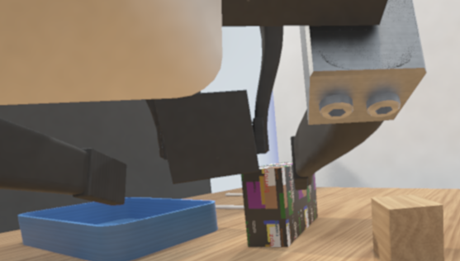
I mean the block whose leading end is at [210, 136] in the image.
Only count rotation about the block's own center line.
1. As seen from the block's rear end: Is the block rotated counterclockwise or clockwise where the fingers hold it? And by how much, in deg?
clockwise, 4.0 deg
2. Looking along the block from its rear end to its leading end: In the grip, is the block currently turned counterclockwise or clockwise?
clockwise
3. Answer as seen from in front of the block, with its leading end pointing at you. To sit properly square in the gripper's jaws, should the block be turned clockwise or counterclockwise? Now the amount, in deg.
clockwise, 4.0 deg
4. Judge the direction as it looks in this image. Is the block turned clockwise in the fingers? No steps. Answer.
no
